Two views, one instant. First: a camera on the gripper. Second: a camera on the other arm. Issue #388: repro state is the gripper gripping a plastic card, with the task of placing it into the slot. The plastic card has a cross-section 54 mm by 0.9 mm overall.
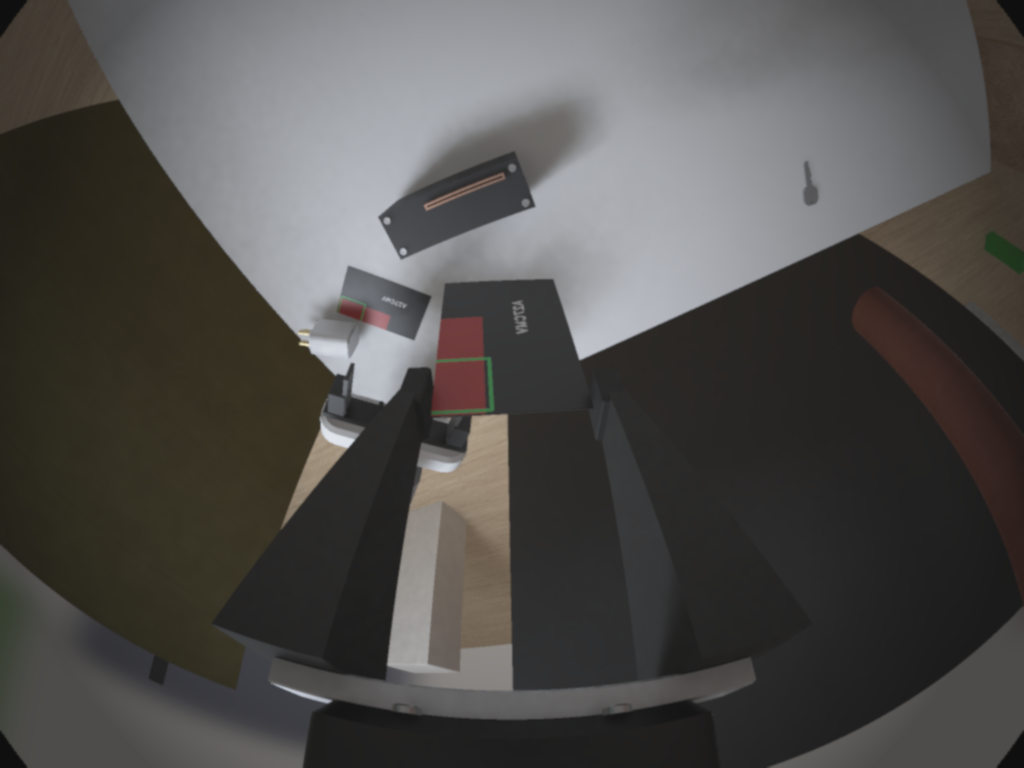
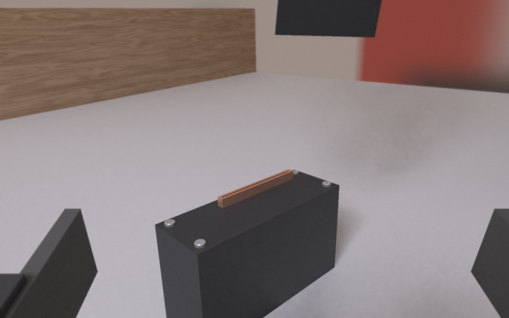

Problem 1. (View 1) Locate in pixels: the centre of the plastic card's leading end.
(499, 280)

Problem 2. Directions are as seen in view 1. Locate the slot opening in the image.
(463, 191)

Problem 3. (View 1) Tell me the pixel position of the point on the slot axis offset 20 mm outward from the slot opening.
(460, 197)

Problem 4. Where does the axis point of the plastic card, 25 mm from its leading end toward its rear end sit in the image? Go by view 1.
(502, 308)

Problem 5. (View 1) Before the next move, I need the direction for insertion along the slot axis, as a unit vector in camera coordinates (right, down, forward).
[-0.02, -0.63, 0.78]

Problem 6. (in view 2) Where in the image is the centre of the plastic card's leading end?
(327, 36)

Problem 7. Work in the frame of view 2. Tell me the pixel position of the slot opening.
(258, 182)

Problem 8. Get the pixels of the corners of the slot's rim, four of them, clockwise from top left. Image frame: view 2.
(222, 196), (287, 170), (289, 171), (223, 197)

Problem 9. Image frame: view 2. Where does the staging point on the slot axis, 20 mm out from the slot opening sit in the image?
(257, 150)

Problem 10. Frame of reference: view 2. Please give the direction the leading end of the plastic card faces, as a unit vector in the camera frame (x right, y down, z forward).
[-0.07, 0.91, 0.41]

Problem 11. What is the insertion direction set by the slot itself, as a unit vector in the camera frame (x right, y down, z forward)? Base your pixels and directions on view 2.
[0.02, 0.94, 0.34]

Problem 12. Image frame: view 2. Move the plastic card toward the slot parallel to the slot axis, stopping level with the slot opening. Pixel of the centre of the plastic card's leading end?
(320, 196)

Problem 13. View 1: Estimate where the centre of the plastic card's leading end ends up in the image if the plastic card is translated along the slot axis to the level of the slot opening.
(500, 233)

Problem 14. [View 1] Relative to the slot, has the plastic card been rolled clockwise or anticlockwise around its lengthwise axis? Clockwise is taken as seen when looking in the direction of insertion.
Clockwise

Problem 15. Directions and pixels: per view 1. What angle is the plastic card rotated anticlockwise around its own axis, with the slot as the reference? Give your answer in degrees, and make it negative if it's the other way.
-21

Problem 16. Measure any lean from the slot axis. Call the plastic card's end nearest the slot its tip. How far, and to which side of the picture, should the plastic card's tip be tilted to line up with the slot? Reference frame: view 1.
3° to the right

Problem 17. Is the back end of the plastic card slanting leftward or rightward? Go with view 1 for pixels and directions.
It slants rightward.

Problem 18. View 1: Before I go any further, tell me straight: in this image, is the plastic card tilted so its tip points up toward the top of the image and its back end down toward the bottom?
Yes

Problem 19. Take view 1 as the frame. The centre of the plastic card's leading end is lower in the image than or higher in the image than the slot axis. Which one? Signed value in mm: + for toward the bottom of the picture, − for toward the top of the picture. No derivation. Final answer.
+30.8

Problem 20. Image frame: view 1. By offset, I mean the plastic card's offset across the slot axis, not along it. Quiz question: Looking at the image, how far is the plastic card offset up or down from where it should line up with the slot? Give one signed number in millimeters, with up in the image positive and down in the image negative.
-30.8 mm

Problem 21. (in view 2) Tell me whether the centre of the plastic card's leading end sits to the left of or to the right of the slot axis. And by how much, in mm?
Right, 35.2 mm

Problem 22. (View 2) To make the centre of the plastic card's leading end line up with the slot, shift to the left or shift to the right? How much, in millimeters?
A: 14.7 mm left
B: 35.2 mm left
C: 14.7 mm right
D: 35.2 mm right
B
